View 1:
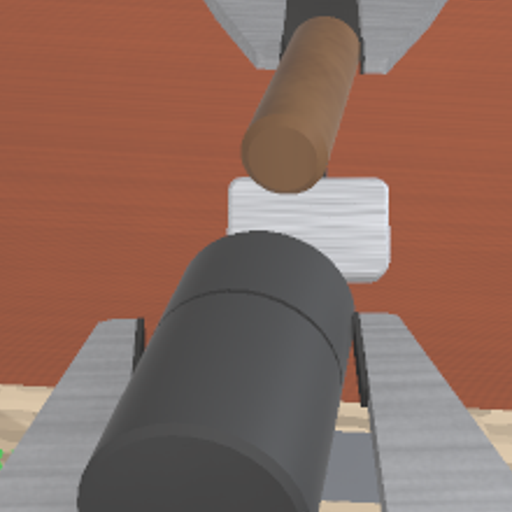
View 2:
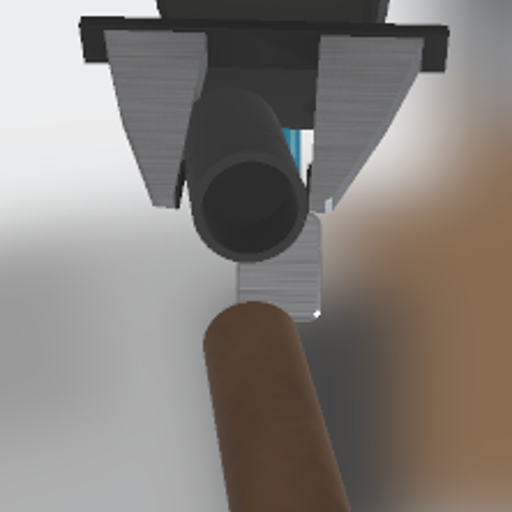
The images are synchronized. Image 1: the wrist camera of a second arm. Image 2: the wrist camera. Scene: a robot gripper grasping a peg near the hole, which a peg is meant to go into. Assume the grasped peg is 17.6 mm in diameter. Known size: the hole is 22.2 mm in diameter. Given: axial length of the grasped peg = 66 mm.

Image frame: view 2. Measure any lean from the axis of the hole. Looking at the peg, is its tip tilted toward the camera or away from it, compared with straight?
toward
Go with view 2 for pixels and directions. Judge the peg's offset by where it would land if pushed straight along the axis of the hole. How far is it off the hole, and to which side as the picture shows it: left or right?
6.7 mm to the left
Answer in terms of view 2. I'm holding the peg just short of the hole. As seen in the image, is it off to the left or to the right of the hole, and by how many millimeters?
To the left, 6.7 mm
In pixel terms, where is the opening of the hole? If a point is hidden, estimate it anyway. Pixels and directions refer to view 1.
[265, 311]
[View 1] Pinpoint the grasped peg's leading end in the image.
[282, 159]
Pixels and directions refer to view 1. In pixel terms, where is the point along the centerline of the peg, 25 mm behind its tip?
[301, 110]
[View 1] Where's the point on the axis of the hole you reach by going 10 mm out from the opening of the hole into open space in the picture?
[276, 280]
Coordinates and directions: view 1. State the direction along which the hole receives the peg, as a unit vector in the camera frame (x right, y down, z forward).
[-0.18, 0.45, -0.88]
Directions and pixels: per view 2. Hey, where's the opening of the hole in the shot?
[250, 208]
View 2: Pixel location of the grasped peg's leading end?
[249, 338]
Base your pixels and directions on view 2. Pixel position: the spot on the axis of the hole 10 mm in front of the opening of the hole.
[255, 226]
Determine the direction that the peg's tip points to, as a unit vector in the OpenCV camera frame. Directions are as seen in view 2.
[-0.16, -0.60, 0.78]
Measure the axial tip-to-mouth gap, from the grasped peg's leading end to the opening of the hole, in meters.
0.0589 m
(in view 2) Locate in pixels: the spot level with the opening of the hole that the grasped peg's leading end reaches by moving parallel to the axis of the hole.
[220, 211]
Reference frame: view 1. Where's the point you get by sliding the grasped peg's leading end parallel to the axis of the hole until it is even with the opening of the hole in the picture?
[220, 306]
